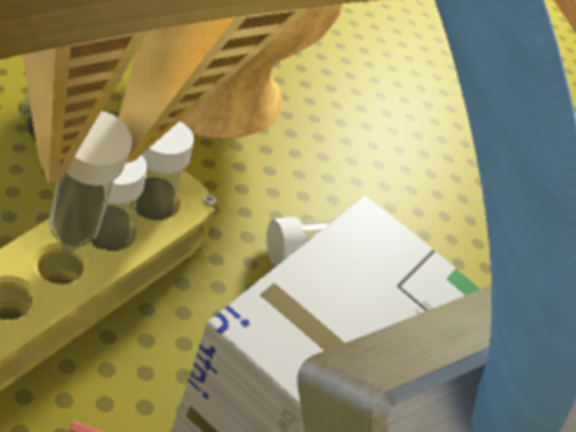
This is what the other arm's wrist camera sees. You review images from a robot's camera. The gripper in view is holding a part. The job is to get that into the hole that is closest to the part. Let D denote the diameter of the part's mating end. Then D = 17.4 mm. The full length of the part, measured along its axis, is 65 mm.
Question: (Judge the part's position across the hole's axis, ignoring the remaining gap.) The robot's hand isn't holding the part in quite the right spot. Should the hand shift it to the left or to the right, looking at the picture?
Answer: It should shift it to the left.
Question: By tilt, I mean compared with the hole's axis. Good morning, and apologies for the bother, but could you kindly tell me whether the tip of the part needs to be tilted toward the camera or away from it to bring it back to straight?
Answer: Toward
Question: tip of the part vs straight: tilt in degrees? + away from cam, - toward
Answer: +10°
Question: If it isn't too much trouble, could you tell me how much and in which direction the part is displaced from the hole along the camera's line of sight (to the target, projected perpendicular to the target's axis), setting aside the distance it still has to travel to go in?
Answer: 4 mm toward the camera
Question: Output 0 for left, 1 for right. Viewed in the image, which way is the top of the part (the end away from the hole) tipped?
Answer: 1
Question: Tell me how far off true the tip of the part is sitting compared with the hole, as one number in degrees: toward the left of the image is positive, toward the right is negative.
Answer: 6°
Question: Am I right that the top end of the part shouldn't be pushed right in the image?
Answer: Yes
